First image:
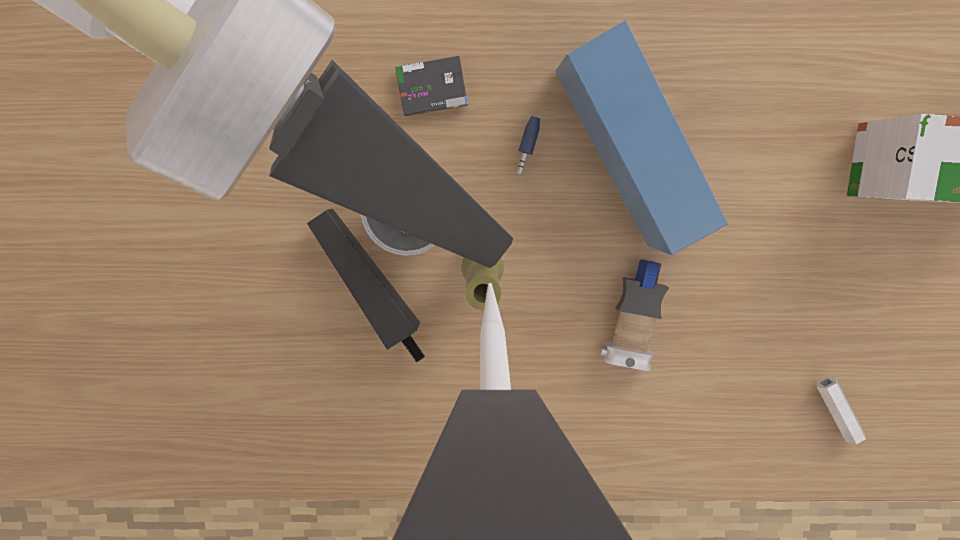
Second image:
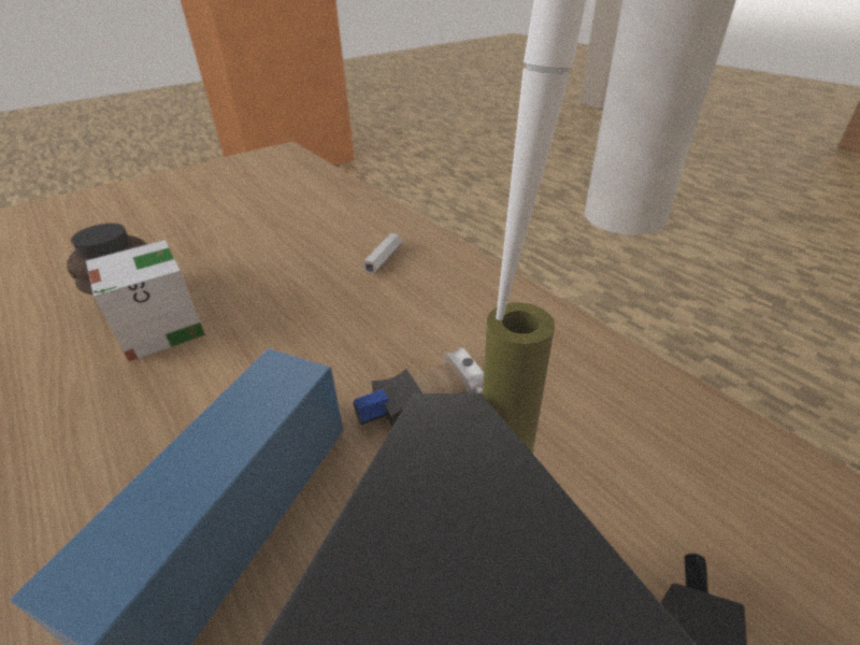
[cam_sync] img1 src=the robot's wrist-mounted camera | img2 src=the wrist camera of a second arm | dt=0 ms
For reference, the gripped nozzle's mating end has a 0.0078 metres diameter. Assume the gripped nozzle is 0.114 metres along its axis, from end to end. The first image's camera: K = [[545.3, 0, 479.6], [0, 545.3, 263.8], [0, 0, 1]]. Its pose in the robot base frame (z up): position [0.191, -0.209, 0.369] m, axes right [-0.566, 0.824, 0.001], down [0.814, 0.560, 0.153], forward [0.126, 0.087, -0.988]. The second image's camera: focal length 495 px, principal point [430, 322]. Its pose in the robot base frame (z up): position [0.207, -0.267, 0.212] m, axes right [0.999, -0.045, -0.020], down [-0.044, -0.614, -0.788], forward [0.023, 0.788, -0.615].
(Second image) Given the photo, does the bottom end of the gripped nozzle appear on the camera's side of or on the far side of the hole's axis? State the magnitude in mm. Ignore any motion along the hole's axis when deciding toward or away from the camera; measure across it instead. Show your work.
Tip at [499, 318], hole at [520, 321]
Gap along the axis ≈ 1.3 mm
Pushed straight in, it lands at [499, 322]
Its miss has a component of 2.8 px towards the camera
Scale that way ≈ 2.71 px/mm
Offset = 2.8 / 2.71 = 1.0 mm
So: Camera's side, 1.0 mm
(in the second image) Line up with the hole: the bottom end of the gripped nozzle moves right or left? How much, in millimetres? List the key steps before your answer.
Tip at [499, 318], hole at [520, 321]
Gap along the axis ≈ 1.3 mm
Pushed straight in, it lands at [499, 322]
Its miss has a component of 21.2 px left
Scale that way ≈ 4.5 px/mm
Offset = 21.2 / 4.5 = 4.7 mm
So: Right, 4.7 mm
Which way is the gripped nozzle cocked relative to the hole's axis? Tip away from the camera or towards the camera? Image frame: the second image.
Towards
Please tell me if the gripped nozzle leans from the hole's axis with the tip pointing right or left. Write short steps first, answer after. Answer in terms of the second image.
Tip at [499, 318]
50 mm back along its center line: [546, 69]
If it were straight, that would be at [520, 72]
The difference has a component of 26.4 px right
At about 6.18 px/mm, that's 26.4 / 6.18 = 4.3 mm
Its rear end leans asin(4.3 / 50) = 5° that way, so its tip points left
So: Left
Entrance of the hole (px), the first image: [483, 293]
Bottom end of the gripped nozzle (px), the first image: [489, 284]
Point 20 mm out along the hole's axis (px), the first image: [483, 303]
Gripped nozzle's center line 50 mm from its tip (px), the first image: [492, 331]
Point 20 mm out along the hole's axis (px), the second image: [529, 243]
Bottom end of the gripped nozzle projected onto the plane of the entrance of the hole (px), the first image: [489, 284]
